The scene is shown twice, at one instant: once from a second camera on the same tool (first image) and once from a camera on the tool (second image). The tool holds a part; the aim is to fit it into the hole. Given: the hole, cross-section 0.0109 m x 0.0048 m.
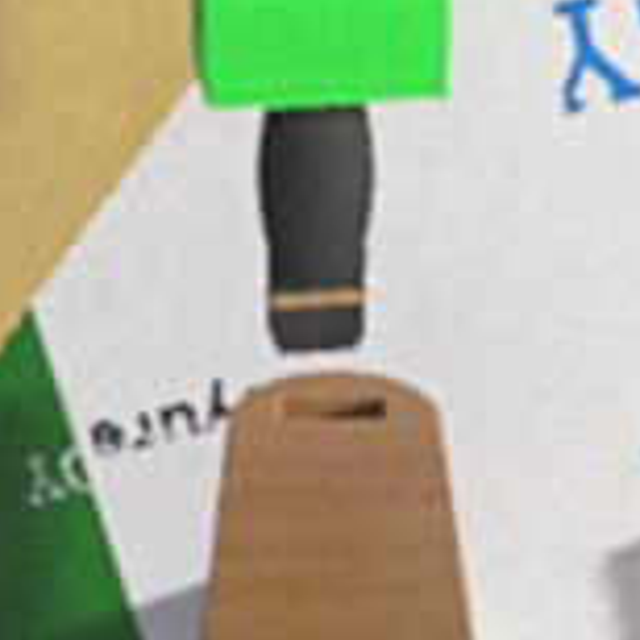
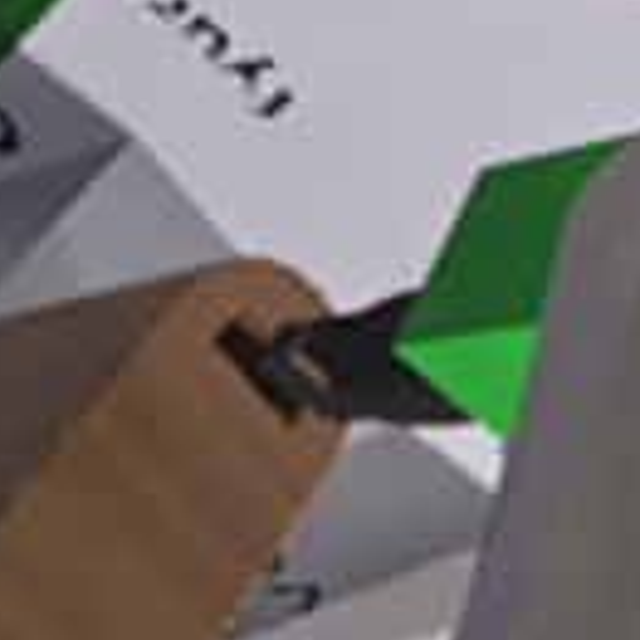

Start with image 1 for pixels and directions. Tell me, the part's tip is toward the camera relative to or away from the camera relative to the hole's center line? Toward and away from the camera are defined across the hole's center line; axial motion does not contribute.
Toward
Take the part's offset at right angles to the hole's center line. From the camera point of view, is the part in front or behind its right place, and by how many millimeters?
In front, 4.5 mm
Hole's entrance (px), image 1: (331, 406)
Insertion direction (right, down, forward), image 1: [0.01, 0.96, 0.28]
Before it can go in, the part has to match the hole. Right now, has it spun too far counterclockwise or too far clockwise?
counterclockwise
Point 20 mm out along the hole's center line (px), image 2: (422, 331)
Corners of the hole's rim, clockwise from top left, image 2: (245, 300), (320, 384), (291, 426), (214, 340)
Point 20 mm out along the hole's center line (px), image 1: (329, 226)
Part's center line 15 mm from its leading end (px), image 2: (415, 359)
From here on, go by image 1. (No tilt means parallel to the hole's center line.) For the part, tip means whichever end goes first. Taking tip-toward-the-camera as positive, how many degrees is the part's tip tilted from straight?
-2 degrees
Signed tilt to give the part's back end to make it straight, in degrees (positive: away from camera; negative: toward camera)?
+2°
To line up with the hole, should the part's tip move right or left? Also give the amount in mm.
1.5 mm right
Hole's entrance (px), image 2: (268, 363)
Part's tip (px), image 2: (295, 376)
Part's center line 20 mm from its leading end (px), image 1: (315, 160)
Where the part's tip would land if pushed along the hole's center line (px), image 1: (316, 427)
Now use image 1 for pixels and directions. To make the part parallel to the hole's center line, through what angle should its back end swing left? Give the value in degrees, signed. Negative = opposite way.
1
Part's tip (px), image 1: (315, 347)
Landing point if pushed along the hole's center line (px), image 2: (229, 389)
